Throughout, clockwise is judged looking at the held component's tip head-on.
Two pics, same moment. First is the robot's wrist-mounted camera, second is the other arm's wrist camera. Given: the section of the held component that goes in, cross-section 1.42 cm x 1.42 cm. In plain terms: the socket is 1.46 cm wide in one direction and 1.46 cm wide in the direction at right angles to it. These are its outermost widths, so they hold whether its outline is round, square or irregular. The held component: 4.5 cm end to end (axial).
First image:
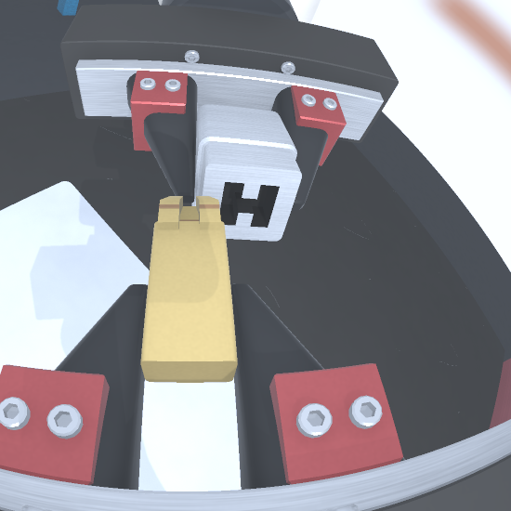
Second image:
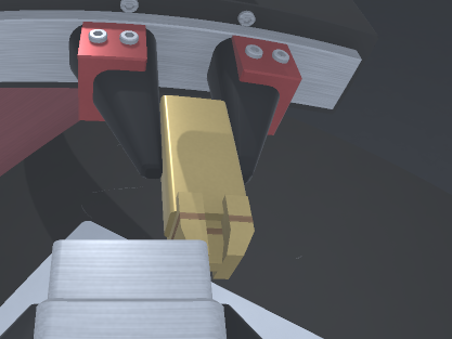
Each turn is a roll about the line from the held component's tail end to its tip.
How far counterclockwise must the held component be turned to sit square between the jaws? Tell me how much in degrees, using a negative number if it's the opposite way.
0.0
